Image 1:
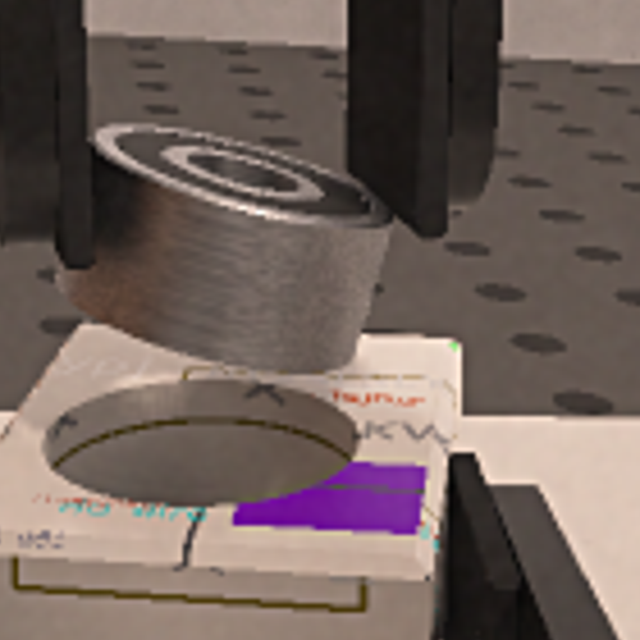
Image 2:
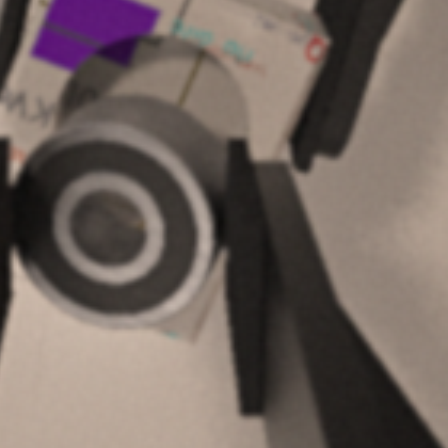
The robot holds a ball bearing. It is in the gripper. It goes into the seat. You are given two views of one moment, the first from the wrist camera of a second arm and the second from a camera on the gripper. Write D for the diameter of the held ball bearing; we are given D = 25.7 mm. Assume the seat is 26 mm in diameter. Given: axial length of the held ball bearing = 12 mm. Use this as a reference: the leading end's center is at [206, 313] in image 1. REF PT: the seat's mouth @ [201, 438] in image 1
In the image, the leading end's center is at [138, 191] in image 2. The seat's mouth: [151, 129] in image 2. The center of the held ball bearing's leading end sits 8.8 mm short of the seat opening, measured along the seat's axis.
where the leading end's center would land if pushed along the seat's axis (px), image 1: [208, 411]
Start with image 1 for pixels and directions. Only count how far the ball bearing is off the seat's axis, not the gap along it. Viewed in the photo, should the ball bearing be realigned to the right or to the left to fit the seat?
Left
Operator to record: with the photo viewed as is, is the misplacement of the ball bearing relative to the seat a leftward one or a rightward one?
Rightward
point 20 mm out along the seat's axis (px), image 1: [196, 203]
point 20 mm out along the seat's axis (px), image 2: [152, 183]
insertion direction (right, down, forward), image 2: [0.01, -0.20, 0.98]
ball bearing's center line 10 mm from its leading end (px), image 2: [114, 221]
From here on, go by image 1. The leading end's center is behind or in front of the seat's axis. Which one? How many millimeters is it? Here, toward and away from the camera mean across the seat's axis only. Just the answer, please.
6 mm behind
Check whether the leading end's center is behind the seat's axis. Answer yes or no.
yes
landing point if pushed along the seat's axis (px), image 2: [138, 167]
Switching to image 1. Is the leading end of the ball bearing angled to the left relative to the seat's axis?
yes
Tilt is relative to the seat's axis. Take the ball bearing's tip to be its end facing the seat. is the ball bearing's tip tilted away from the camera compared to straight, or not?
no
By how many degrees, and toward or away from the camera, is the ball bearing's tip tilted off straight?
3.1 degrees, toward the camera.
